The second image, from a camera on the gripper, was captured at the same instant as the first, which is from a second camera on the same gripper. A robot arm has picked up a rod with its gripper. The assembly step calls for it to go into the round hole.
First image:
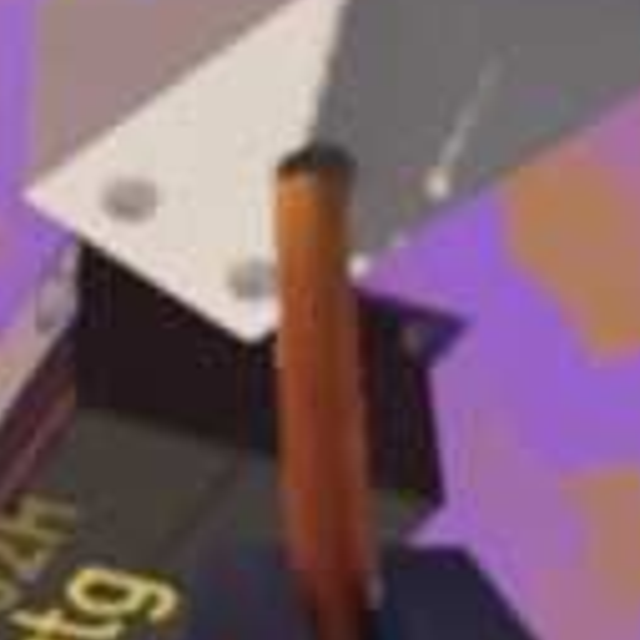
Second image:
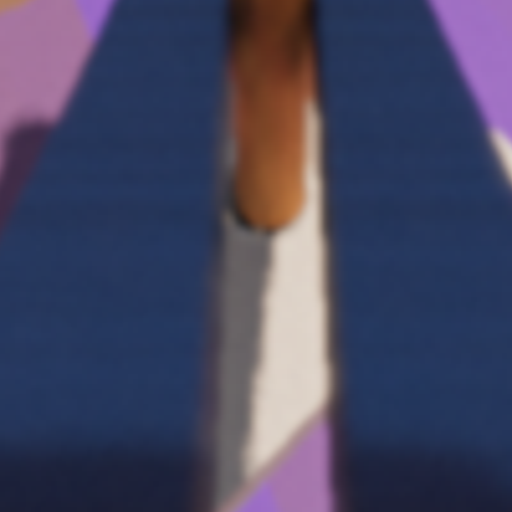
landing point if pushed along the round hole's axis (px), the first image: (307,174)
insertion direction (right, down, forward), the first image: [0.00, -0.63, 0.78]
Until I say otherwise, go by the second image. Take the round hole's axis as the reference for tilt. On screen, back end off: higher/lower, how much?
Higher, 8°
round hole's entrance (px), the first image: (315,176)
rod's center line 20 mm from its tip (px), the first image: (323,452)
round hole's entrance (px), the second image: (264,196)
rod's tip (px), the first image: (308,195)
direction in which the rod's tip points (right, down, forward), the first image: [0.00, -0.73, 0.68]
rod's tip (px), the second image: (272,194)
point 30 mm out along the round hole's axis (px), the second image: (260,110)
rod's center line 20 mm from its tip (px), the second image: (271,99)
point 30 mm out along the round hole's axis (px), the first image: (345,539)
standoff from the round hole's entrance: 0.0021 m
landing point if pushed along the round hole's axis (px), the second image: (272,199)
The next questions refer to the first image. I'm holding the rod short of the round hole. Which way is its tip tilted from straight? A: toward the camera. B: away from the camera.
A
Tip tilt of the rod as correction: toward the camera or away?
As correction, the tip should be tilted 8° away from the camera.
